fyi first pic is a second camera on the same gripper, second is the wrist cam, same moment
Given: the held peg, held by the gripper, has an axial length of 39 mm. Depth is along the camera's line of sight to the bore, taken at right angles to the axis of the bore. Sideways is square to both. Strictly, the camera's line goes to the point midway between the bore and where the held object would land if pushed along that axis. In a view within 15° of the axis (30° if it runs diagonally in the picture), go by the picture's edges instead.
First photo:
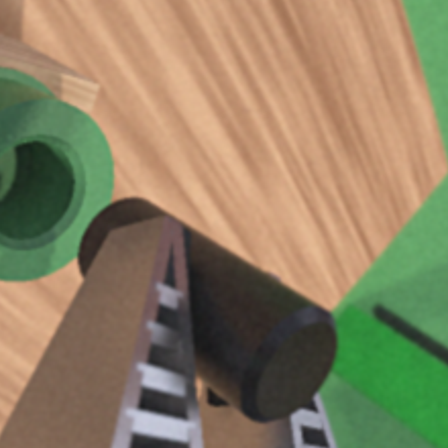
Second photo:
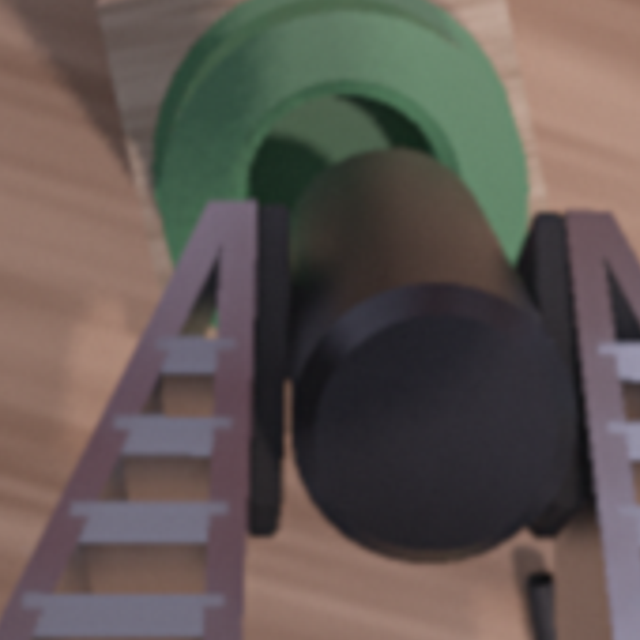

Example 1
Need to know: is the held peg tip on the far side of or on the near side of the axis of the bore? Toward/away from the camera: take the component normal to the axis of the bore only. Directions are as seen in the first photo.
Far side
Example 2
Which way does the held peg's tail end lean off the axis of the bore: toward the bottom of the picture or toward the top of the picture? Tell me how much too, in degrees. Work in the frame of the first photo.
Down, 2°
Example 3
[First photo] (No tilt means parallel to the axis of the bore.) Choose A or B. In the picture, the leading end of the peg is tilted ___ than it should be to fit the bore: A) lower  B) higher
B
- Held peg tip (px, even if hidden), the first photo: (118, 242)
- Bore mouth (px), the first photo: (34, 193)
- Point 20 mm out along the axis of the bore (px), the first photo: (93, 234)
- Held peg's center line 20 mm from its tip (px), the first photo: (198, 301)
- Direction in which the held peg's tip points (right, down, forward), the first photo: [-0.62, -0.33, 0.71]
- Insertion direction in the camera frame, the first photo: [-0.64, -0.30, 0.71]
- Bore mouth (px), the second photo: (346, 196)
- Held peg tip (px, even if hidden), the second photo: (385, 246)
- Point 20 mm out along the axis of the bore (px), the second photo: (359, 245)
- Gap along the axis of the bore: 24.2 mm
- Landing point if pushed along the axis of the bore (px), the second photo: (365, 186)
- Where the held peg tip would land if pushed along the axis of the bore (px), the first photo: (43, 192)
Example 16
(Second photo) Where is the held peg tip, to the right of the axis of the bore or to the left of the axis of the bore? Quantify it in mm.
Right, 1.8 mm
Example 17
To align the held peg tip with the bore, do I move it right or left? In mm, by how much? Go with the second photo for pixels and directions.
Left, 1.8 mm
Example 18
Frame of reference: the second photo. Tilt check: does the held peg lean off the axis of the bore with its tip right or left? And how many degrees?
0°
